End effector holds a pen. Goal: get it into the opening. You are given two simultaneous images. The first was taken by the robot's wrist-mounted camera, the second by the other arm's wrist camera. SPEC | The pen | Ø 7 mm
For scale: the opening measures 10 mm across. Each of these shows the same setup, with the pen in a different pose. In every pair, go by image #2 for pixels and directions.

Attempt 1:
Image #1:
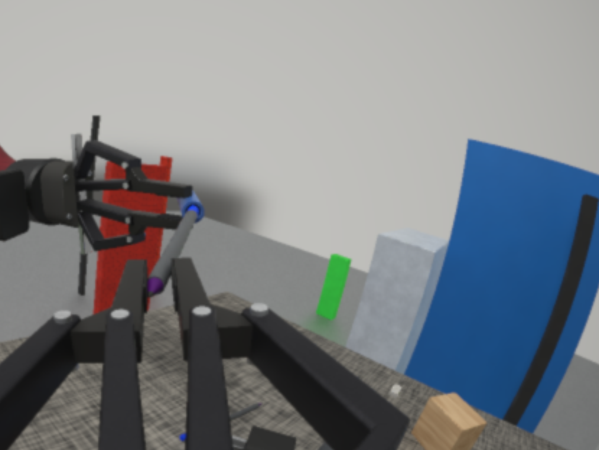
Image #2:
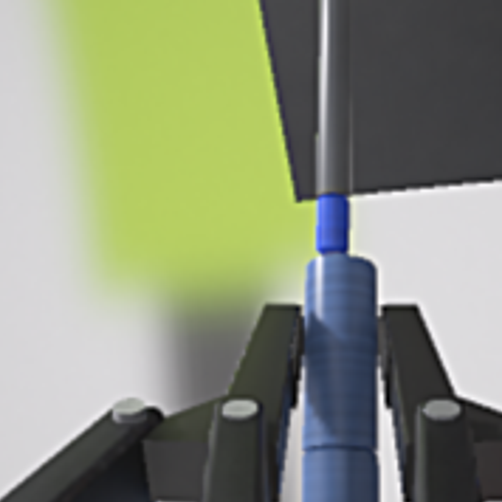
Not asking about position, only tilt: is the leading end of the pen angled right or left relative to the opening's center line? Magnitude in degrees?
0°
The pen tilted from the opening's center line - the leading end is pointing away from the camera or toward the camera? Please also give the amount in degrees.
away, 12°
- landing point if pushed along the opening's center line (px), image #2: (333, 269)

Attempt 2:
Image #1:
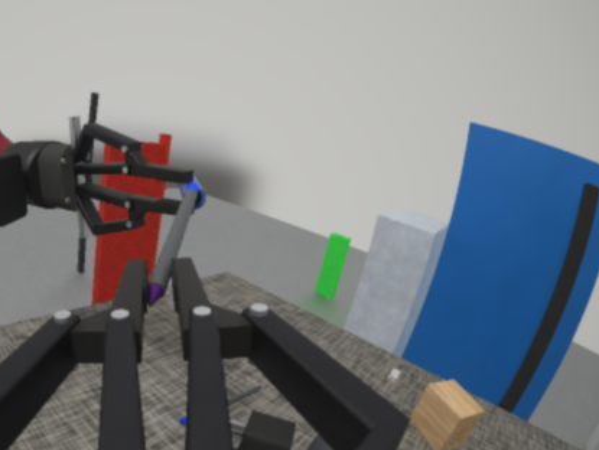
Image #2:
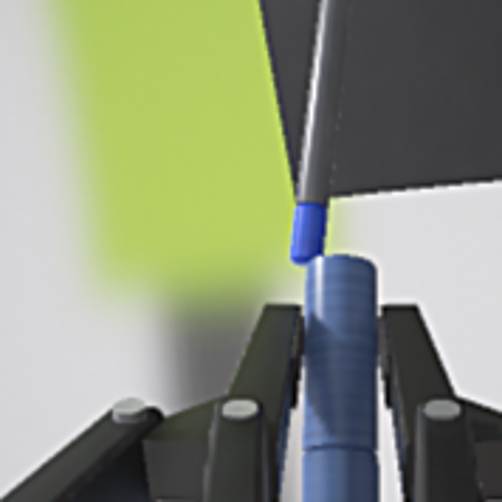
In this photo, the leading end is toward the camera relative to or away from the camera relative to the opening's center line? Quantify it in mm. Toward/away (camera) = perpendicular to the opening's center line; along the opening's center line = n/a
toward, 0.4 mm
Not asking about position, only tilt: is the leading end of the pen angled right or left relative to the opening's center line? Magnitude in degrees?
left, 5°
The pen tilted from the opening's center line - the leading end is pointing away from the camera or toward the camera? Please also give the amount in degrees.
away, 13°
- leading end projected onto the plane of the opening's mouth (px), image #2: (306, 267)

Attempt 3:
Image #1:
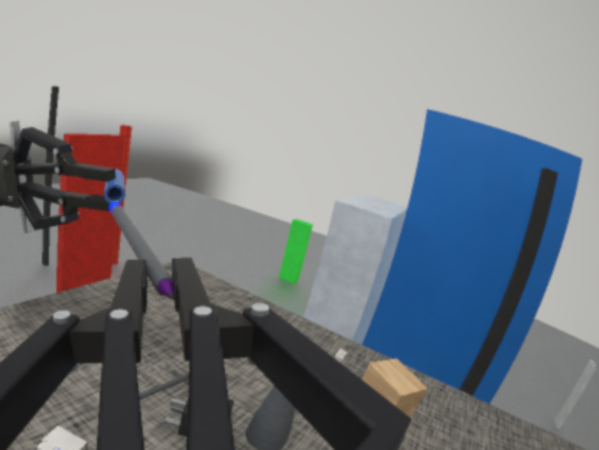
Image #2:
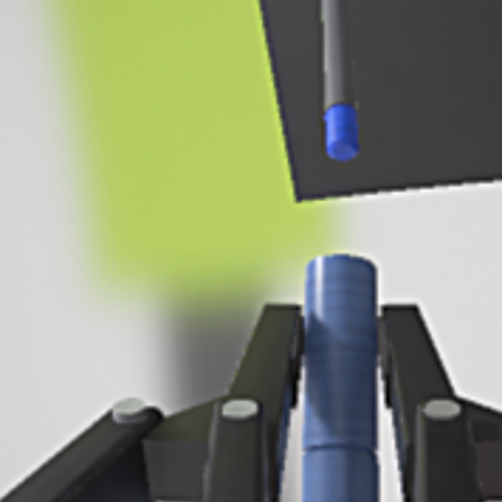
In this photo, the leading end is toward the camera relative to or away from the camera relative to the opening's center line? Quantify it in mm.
toward, 0.2 mm
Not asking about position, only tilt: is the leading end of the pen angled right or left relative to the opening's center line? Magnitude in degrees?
right, 2°
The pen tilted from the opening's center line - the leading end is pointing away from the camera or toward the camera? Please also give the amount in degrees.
toward, 9°
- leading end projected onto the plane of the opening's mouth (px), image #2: (343, 268)
